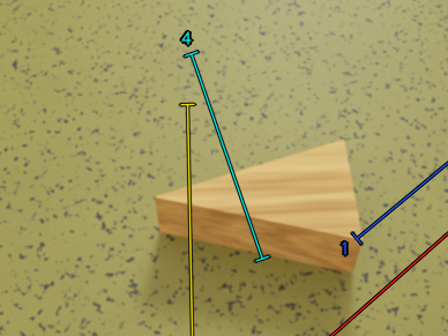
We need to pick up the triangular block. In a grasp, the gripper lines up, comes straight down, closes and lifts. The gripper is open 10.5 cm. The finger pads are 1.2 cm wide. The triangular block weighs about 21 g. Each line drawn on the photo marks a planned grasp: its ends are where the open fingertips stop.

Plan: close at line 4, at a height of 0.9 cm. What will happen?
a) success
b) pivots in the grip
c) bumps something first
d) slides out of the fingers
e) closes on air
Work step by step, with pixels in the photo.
Open fingertips: (191, 53) and (262, 258)
Way in: clear.
The fingers overlap it by 1.4 cm from their tips.
Width at the pads: 2.3 cm
Once gripped, the pads press on it about 15° from head-on.
Weight: about 21 g
Center of mass: (284, 208), 1.3 cm horizontally from the middle of where it's gripped
The pads can hold that.
Answer: a
